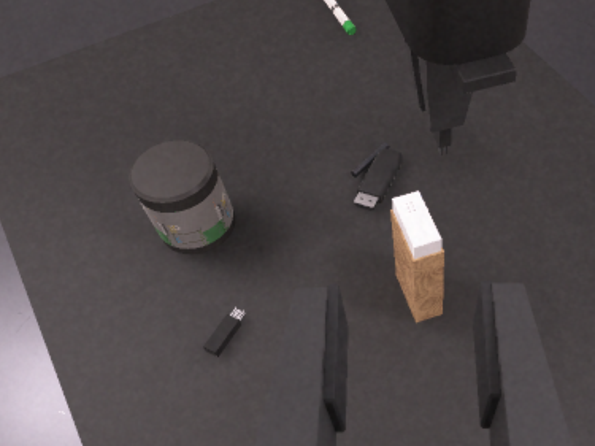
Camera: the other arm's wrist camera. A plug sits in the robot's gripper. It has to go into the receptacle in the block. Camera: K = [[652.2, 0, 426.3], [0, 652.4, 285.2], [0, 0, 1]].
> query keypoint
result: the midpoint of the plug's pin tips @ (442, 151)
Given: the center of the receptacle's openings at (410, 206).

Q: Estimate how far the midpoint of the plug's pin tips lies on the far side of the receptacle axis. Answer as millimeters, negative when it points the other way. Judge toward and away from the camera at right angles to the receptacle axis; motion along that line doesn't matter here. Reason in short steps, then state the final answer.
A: Leading end at (442, 151), receptacle at (410, 206)
Gap along the axis ≈ 22.1 mm
Pushed straight in, it lands at (441, 180)
Its miss has a component of 26.0 px away from the camera
Scale that way ≈ 1.47 px/mm
Offset = 26.0 / 1.47 = 17.7 mm
Final answer: +17.7
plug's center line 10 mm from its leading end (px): (442, 136)
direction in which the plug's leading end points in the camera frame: [0.02, 0.56, 0.83]
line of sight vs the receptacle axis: 39 deg
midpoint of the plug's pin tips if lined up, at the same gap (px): (409, 178)
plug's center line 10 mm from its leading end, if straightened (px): (442, 136)
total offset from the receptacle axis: 24.3 mm
